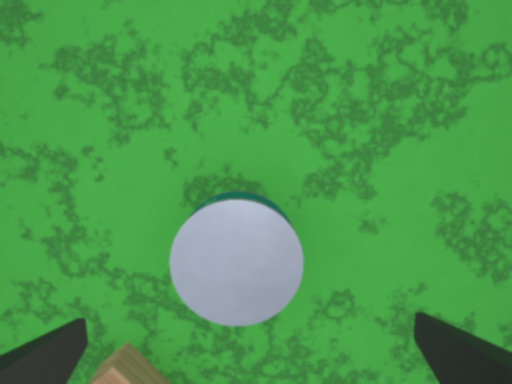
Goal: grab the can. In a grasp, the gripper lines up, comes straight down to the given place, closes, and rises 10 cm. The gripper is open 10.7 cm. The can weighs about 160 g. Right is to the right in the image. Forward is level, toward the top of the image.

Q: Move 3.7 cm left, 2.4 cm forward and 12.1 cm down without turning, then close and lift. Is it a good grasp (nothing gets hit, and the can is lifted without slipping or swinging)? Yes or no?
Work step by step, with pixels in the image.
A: Open fingertips: (117, 193) and (274, 191)
Their height above the table: 1.1 cm
Way in: a finger hits the can at (277, 213).
Answer: No

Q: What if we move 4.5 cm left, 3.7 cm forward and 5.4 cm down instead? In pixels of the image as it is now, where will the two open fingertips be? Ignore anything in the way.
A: (41, 190) and (269, 188)
